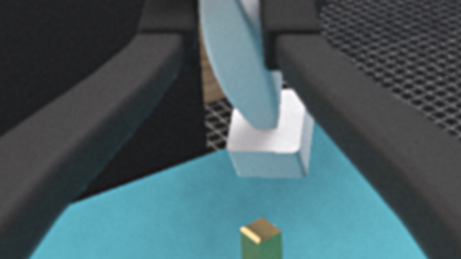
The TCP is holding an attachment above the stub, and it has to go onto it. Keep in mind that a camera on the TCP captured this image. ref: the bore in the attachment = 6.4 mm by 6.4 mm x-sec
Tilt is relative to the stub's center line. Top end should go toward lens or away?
away
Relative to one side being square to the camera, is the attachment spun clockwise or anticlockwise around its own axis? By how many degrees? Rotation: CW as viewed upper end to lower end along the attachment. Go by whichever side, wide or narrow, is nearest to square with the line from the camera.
Clockwise, 23.9°
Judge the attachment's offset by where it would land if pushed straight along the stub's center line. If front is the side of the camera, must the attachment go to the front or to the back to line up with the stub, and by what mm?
To the front, 2.0 mm.
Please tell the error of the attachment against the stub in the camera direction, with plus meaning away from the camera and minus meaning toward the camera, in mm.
+2.0 mm
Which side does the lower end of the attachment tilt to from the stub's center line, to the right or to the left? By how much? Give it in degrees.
Right, 10.3°
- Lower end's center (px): (276, 147)
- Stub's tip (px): (260, 227)
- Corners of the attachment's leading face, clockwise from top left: (248, 118), (314, 118), (306, 179), (236, 177)
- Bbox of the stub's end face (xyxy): [243, 217, 277, 238]
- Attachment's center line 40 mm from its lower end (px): (228, 7)
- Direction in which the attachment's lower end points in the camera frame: [0.23, 0.74, 0.63]
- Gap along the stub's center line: 16.7 mm
